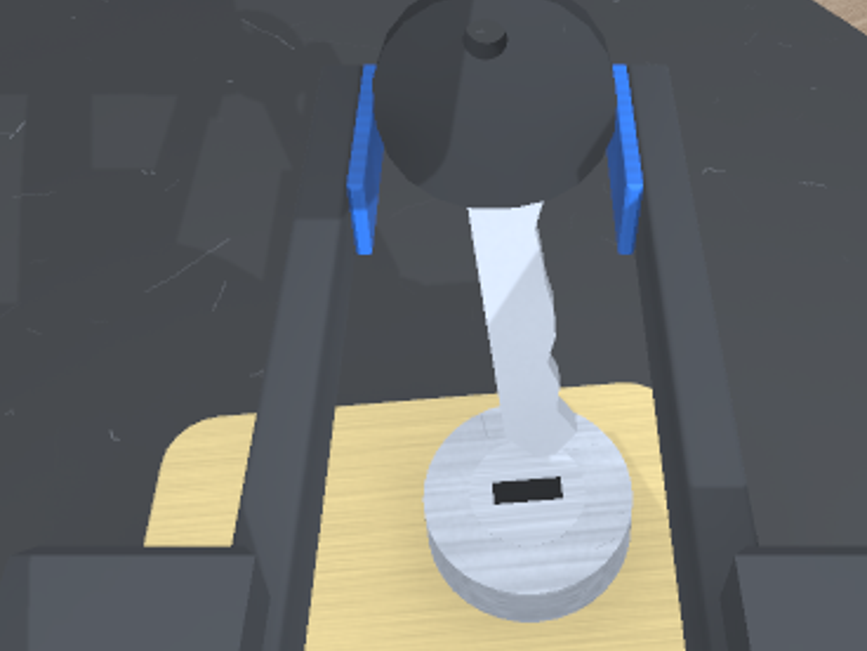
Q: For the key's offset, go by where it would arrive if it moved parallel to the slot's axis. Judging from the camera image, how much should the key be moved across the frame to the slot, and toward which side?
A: 2.1 mm toward the left
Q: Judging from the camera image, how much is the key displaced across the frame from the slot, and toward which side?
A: 2.1 mm toward the right
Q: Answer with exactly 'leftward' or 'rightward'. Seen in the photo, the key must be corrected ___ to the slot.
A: leftward
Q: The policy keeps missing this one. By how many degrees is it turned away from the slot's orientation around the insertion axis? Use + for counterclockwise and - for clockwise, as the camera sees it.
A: -4°
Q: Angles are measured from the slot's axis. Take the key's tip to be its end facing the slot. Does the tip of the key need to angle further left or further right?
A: Further left
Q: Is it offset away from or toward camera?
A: Toward
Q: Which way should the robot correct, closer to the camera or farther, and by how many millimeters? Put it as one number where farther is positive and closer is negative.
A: +1.5 mm
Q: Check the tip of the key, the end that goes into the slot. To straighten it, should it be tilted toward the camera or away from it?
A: Away from it
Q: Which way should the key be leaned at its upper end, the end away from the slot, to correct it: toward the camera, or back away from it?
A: Toward the camera
